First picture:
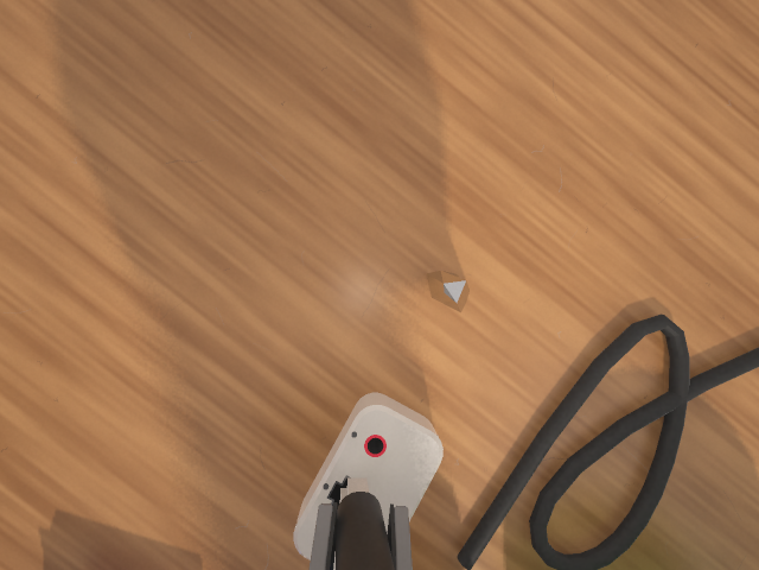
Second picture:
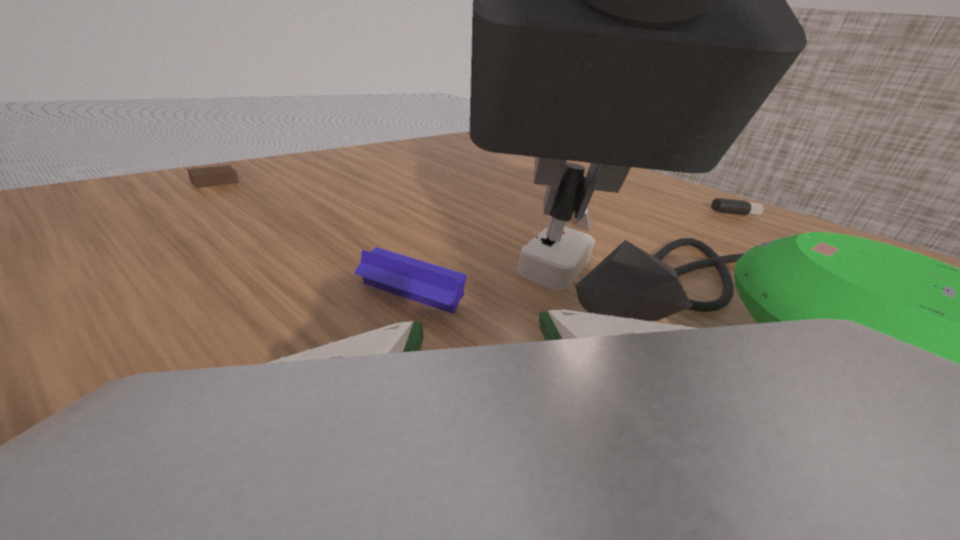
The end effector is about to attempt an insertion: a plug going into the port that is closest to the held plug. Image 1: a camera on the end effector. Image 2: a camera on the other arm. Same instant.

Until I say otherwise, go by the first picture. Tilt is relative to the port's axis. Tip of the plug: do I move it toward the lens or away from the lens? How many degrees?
Toward the lens, 3°

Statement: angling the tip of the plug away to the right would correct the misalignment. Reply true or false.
true

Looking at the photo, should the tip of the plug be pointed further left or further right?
It should be pointed further right.

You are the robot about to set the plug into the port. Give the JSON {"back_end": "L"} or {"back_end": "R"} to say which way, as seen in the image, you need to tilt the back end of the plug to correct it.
{"back_end": "L"}

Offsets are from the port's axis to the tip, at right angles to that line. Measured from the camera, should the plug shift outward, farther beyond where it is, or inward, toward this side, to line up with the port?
Outward

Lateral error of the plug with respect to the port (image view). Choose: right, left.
Right

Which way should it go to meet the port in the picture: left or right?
Left

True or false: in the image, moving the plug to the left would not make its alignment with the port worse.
True

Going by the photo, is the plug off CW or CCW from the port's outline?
It's off 27° CCW.

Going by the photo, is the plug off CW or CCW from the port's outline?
It's off 27° CCW.
